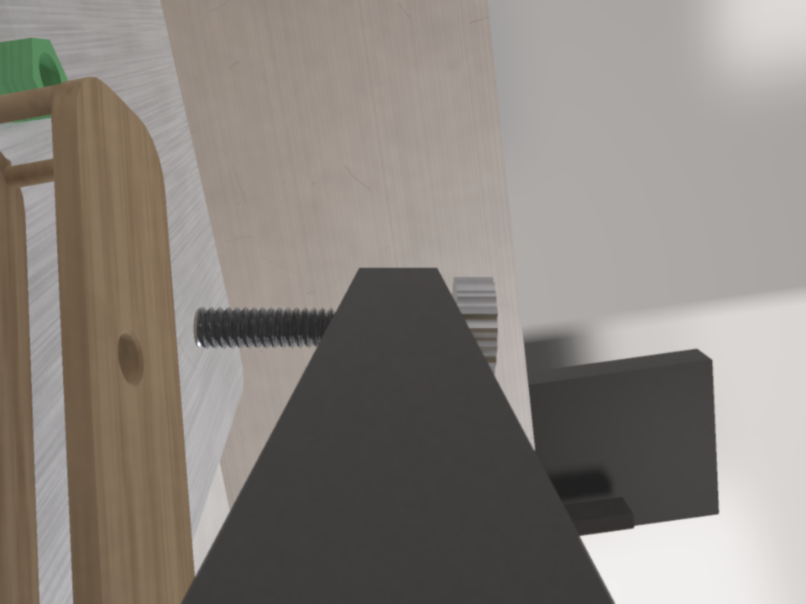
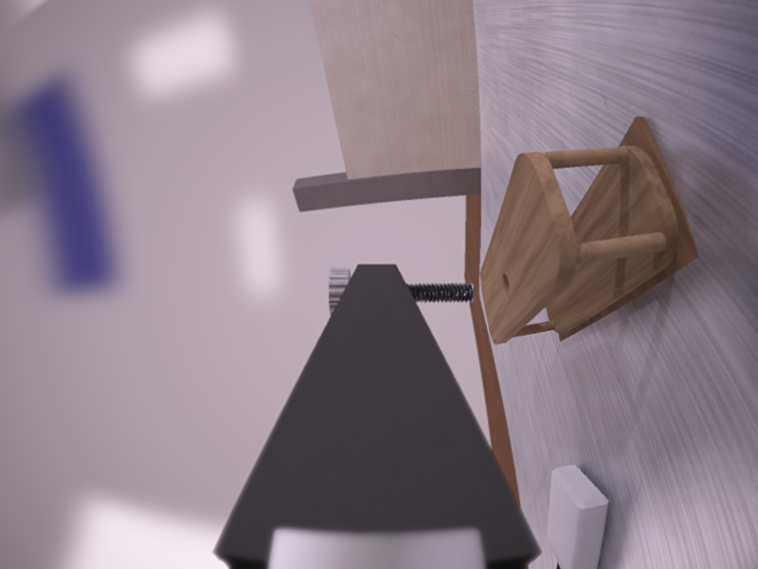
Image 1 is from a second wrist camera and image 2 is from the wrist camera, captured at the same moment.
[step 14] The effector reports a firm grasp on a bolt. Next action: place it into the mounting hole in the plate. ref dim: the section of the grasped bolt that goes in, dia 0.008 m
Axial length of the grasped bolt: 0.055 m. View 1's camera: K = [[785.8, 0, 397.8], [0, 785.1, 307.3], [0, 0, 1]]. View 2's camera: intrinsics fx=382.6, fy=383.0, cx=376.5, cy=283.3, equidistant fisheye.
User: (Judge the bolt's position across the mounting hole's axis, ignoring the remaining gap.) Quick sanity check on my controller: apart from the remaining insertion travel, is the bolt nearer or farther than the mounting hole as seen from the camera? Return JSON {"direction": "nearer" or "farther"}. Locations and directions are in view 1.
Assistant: {"direction": "farther"}
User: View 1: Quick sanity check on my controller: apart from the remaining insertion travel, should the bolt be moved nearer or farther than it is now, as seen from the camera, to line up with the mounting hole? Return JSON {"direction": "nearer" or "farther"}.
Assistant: {"direction": "nearer"}
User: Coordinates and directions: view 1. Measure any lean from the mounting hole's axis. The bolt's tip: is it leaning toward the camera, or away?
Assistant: toward
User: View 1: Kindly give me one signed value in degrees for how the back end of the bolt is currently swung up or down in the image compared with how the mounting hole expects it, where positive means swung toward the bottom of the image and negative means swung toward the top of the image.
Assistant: +9°
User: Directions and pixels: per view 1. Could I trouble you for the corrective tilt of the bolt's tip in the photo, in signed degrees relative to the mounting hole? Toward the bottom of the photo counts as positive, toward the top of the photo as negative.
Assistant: +9°
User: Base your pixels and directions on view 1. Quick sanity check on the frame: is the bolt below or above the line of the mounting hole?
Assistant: Above
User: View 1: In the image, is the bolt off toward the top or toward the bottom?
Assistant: Top
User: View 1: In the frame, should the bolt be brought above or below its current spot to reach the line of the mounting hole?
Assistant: Below
